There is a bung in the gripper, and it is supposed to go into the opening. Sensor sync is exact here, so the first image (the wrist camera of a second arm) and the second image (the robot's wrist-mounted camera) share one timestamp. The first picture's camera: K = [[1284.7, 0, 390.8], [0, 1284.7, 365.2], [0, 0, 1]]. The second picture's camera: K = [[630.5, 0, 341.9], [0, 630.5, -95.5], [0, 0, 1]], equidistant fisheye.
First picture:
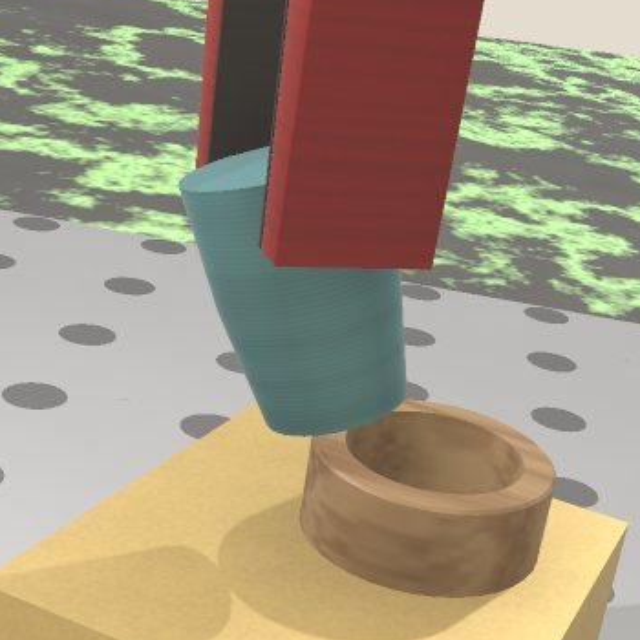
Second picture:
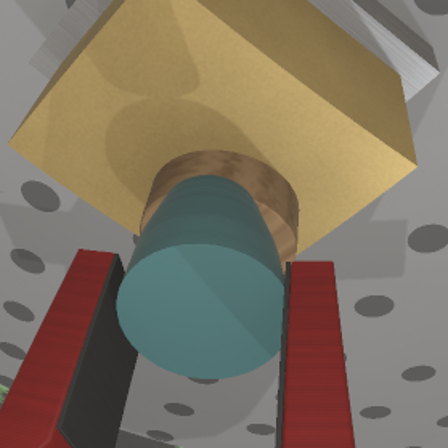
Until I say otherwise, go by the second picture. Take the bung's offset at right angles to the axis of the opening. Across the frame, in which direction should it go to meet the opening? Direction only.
right

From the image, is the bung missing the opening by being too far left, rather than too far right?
Yes

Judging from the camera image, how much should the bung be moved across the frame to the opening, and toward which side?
2.1 mm toward the right

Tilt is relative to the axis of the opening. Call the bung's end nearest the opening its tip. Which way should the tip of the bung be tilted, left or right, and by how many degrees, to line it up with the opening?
Right, 4 degrees

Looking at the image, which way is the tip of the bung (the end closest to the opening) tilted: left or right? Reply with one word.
left

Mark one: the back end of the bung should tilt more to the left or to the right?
left

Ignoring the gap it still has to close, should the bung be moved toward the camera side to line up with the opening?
No

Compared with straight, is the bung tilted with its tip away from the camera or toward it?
It's tilted with its tip away from the camera.
